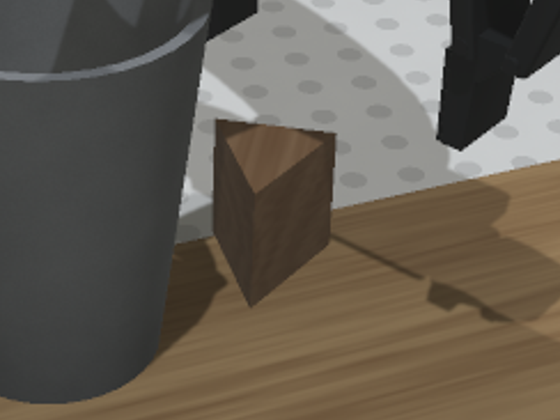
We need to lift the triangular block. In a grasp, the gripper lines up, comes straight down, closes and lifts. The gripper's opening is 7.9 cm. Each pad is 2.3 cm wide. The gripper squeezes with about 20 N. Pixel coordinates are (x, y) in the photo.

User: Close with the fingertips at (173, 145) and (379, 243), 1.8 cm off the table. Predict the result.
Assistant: It's held firmly, and lifts cleanly.
